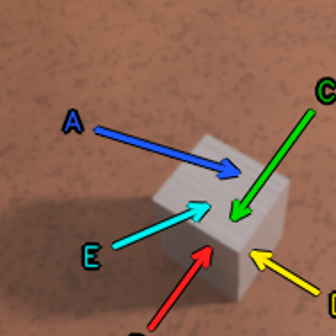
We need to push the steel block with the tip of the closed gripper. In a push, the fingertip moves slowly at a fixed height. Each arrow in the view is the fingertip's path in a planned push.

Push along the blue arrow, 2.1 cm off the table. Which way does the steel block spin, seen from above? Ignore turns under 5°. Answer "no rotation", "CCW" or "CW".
CW
